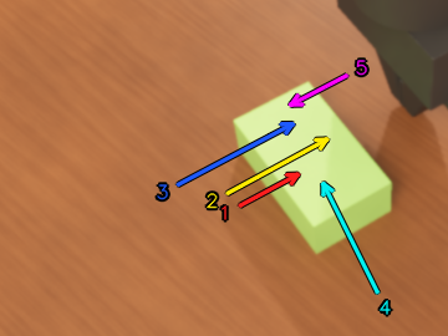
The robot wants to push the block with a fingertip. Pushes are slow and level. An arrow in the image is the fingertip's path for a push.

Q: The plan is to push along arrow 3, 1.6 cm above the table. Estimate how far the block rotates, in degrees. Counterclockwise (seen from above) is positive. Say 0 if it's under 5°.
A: -34
